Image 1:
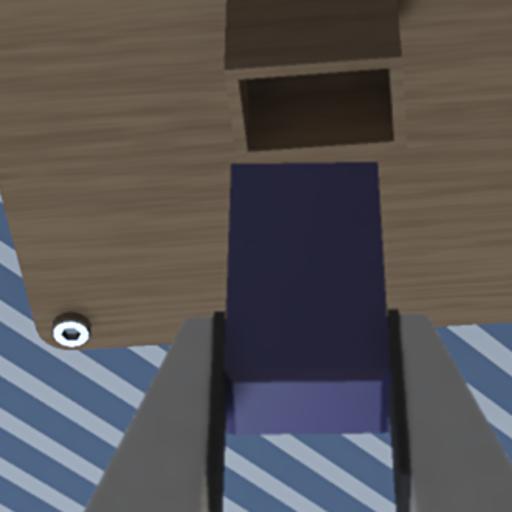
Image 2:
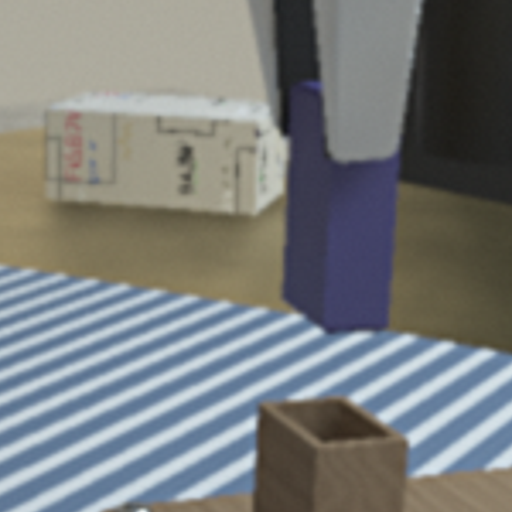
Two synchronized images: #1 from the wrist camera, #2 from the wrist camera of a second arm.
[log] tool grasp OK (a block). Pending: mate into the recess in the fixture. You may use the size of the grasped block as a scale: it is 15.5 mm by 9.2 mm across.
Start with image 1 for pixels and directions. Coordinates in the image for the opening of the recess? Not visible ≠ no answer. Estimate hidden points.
[317, 111]
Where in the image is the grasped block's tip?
[304, 189]
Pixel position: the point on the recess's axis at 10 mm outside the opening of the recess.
[319, 168]
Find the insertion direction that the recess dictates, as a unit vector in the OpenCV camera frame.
[0.01, -0.67, 0.75]
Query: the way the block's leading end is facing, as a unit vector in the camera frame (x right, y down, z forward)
[0.01, -0.67, 0.75]
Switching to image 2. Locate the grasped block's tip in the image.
[333, 318]
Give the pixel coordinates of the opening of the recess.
[331, 420]
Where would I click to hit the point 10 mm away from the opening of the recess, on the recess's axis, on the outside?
[335, 350]
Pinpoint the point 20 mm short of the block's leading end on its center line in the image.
[341, 171]
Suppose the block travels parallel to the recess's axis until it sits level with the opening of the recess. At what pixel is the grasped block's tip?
[327, 424]
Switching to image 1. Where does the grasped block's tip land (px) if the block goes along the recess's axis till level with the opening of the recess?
[302, 102]
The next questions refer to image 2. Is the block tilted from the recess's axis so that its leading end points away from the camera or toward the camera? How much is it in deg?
0 deg
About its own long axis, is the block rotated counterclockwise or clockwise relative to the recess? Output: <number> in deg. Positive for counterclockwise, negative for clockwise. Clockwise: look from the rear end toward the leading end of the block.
-4
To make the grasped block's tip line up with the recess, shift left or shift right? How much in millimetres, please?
Right, 0.6 mm
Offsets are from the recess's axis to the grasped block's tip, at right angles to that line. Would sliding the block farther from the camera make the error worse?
No
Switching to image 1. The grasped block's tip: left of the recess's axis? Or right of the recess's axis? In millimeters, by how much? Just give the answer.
Left, 1.6 mm
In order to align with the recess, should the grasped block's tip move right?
Yes
